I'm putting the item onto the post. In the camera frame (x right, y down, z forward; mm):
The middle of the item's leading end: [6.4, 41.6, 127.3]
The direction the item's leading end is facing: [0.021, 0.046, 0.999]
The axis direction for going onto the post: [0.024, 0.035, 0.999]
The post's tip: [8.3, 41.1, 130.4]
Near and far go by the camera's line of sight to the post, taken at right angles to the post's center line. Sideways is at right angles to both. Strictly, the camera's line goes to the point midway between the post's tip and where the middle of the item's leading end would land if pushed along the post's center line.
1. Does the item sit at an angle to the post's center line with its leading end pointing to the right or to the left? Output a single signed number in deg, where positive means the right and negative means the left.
0

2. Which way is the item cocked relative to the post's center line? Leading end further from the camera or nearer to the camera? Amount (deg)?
1° further

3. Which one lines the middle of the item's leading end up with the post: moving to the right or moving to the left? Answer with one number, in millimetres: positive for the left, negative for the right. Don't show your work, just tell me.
-2

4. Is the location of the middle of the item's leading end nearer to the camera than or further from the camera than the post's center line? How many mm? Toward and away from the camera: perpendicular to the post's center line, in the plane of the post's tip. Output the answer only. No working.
0 mm
